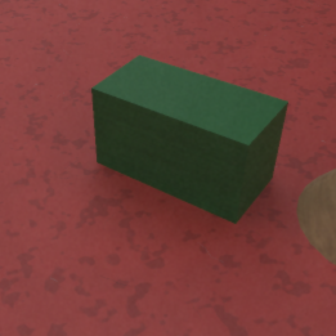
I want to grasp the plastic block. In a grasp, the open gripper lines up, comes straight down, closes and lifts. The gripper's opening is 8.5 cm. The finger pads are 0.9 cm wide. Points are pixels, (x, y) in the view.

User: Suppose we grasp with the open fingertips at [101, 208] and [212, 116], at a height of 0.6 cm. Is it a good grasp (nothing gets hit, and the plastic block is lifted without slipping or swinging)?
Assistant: Yes.
